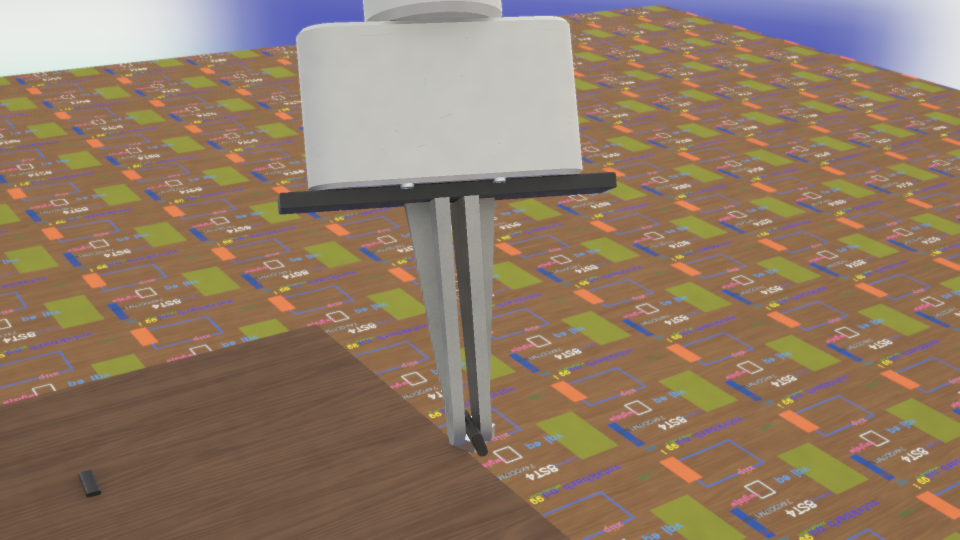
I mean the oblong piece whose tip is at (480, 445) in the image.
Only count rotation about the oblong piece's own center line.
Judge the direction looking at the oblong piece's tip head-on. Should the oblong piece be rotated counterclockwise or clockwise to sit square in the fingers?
Clockwise
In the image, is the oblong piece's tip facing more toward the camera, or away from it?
Toward
